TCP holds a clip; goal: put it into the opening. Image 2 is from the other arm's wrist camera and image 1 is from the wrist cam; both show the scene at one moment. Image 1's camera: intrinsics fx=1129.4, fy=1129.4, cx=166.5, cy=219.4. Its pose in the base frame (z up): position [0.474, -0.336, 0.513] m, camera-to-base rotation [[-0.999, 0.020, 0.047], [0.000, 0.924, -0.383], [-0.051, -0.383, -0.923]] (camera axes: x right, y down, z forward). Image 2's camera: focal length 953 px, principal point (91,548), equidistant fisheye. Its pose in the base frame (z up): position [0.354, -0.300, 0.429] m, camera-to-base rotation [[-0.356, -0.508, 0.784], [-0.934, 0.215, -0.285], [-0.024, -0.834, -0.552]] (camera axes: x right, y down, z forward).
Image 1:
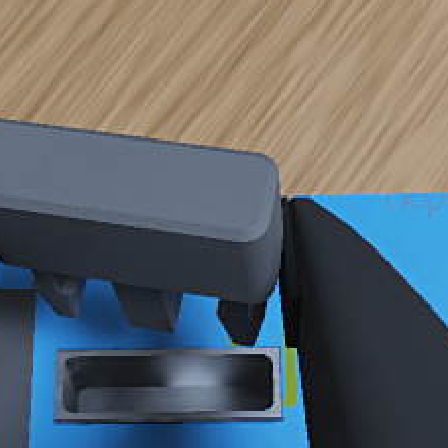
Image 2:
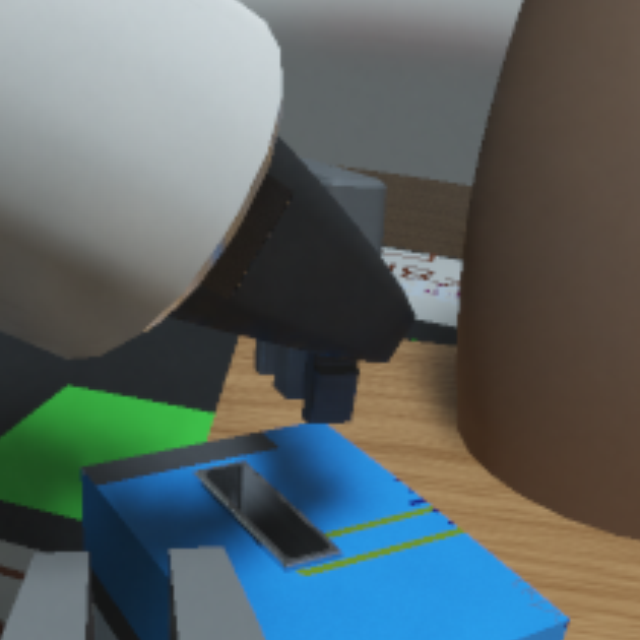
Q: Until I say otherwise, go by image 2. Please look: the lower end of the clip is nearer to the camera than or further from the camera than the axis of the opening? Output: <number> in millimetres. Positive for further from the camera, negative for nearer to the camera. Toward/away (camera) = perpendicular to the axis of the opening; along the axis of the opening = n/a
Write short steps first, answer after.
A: Image 2: leading end at (300,394), opening at (263,507)
Image 1: leading end at (159,304), opening at (167,383)
Let g be the gap along the axis, d the offset away from image 2's camera, and s the offset to the right in image 2
s ≈ 4.8 mm
In image 2 it looks 20.4 mm out along the axis: 0.86 g + 0.51 d - 0.01 s = 20.4
In image 1 it looks 1.0 mm across the axis (right is positive): -0.72 d + 0.7 s = 1.0
Solving: g = 21.8 mm, d = 3.3 mm
So: +3.3
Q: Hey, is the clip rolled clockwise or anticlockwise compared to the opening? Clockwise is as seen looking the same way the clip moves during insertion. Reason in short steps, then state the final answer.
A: Across its leading end, its midline runs from (278,394) to (320,393)
Matched to the opening, that would run from (280,396) to (318,391)
So it's rolled about 12° clockwise
So: clockwise
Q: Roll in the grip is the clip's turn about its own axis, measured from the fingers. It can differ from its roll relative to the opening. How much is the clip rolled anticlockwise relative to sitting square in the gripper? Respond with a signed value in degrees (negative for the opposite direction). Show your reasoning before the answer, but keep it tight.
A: Across its leading end, its midline runs from (278,394) to (320,393)
Square in the fingers, that would run from (280,396) to (318,391)
So it's rolled about 12° clockwise
So: -12
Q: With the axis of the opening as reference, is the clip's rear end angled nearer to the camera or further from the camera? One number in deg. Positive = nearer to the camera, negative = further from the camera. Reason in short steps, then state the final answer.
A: If it were straight, the clip would be seen about 66° from end-on
It's seen about 72° from end-on
Its rear end leans 72 - 66 = 6° further from the camera, so its leading end points nearer to the camera
So: -6
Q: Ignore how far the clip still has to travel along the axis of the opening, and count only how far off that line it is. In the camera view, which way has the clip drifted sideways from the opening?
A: To the right
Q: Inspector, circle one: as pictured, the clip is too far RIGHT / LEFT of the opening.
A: Right
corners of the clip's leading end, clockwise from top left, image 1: (68,264), (264,294), (254,347), (55,314)
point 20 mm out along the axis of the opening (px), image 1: (160,348)
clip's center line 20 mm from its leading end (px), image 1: (138,247)
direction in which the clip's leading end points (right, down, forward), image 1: [0.12, 0.43, 0.89]
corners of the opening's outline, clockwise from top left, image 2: (201,471), (242,463), (333,548), (288,559)
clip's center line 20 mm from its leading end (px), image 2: (308,283)
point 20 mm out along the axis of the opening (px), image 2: (271,409)
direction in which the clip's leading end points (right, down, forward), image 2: [0.00, 0.88, 0.48]
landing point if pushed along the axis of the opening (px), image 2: (290,501)
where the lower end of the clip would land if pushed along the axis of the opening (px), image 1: (166,347)
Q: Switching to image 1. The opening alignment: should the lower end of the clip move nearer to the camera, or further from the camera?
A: nearer
